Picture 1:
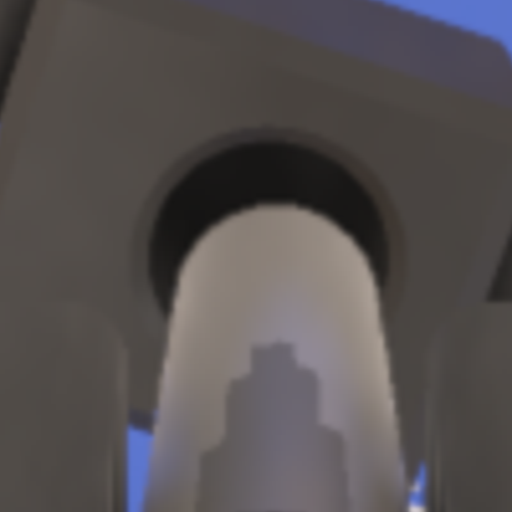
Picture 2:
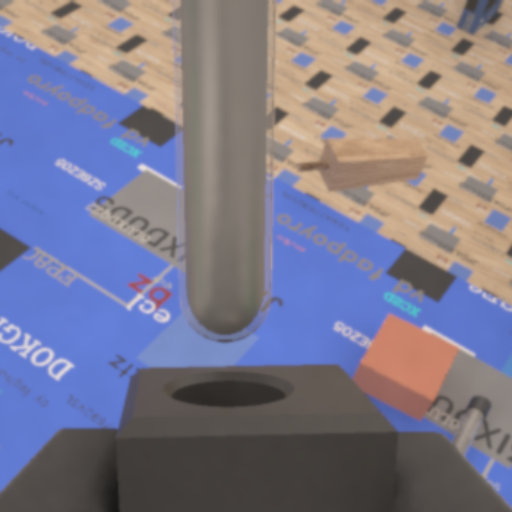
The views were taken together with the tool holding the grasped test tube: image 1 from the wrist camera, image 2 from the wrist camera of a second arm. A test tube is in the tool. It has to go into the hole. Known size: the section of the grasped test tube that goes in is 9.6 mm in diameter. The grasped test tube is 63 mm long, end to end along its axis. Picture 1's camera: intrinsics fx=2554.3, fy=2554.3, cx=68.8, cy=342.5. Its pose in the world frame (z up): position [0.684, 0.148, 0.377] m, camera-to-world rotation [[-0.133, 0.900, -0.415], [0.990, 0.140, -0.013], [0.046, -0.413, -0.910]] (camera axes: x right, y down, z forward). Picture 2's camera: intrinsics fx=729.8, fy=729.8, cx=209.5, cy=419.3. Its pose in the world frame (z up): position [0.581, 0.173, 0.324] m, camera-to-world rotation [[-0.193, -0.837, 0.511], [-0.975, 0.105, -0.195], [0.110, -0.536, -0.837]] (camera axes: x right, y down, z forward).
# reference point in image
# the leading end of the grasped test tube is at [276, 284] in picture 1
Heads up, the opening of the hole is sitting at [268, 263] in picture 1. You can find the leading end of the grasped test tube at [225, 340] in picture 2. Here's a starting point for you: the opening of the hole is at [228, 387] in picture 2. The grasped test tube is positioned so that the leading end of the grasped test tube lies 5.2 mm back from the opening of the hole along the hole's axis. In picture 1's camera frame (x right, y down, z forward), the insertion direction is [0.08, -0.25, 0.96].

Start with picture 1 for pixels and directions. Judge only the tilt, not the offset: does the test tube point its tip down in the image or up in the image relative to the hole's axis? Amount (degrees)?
0°
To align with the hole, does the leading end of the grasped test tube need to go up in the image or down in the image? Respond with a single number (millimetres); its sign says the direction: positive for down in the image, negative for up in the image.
0.1
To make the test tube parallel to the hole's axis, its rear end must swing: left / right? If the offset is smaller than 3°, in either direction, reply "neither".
neither
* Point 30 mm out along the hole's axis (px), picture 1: [265, 428]
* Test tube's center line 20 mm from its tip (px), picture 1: [275, 392]
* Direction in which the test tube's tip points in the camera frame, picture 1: [0.08, -0.25, 0.96]
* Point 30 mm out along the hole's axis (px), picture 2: [228, 87]
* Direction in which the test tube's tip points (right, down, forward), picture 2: [0.01, 0.95, 0.31]
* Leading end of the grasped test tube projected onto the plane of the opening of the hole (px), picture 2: [225, 388]
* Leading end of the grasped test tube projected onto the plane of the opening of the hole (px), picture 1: [276, 260]
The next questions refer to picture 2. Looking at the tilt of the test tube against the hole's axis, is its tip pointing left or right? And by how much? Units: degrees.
0°
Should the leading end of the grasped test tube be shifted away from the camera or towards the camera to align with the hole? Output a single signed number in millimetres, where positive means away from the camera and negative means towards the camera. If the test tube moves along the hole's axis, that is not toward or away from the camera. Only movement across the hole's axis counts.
0.3
